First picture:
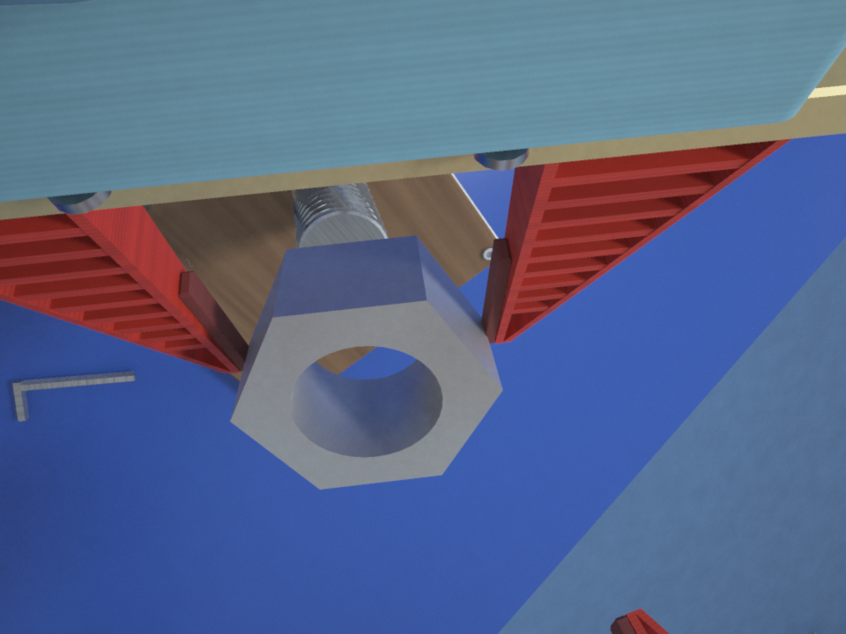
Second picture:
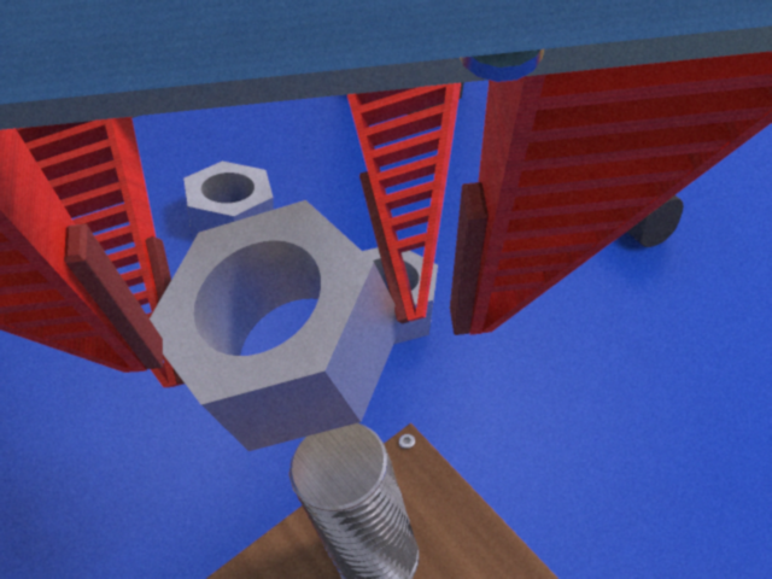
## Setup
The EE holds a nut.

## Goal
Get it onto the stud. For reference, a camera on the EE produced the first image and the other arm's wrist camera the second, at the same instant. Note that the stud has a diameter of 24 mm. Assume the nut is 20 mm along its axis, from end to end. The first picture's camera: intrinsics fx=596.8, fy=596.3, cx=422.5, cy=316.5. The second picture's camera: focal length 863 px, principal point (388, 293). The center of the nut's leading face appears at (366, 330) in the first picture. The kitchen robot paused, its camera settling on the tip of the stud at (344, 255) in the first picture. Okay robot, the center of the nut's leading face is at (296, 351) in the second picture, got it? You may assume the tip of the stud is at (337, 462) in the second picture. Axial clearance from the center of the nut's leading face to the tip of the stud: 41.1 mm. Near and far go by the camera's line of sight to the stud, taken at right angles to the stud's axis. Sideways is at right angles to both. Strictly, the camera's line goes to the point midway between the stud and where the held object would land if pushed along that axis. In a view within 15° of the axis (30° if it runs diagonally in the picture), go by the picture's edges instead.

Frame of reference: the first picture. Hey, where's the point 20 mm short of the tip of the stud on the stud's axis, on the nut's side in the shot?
(353, 293)
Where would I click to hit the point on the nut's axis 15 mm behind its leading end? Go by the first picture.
(367, 383)
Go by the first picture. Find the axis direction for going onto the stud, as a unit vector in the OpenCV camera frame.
[-0.21, -0.51, 0.84]
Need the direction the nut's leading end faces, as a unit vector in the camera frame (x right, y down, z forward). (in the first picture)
[-0.09, -0.58, 0.81]
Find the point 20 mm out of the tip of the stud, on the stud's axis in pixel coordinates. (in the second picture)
(318, 419)
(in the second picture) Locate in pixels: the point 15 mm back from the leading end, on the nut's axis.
(268, 311)
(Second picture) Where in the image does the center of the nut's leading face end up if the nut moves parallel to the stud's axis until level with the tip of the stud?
(338, 450)
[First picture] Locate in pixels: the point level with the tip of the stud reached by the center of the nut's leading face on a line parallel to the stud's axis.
(344, 243)
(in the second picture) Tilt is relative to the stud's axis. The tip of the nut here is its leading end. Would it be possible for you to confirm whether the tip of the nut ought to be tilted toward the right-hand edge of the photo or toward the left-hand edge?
It ought to be tilted toward the left-hand edge.
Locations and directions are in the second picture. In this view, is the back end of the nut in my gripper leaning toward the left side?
Yes
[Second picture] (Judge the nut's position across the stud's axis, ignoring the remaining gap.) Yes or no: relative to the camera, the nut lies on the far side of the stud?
Yes
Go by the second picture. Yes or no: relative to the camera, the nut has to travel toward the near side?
Yes
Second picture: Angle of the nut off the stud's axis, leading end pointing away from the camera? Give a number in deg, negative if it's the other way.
2
